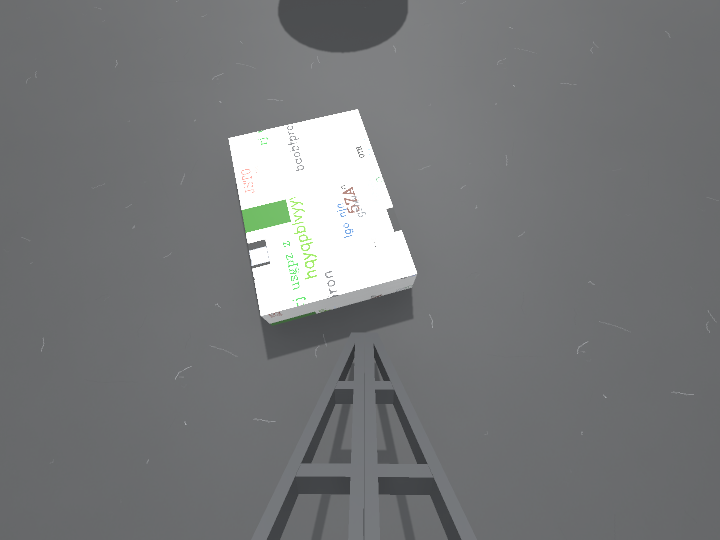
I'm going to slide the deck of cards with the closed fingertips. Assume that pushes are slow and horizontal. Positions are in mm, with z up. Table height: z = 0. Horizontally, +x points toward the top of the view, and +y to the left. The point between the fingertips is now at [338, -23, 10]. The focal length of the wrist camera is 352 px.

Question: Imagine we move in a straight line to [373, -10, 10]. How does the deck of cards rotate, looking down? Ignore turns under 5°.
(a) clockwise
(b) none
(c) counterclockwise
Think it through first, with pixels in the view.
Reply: The push goes from [364, 338] to [331, 251].
In the view, it goes mostly up.
The center of mass is at [317, 210].
The push's line passes through the center of mass.
Pushing up, through the center of mass, slides it with almost no turn.
Answer: b

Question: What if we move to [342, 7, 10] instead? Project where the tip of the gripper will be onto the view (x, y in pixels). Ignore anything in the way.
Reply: [283, 327]

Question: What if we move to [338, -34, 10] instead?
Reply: [392, 338]
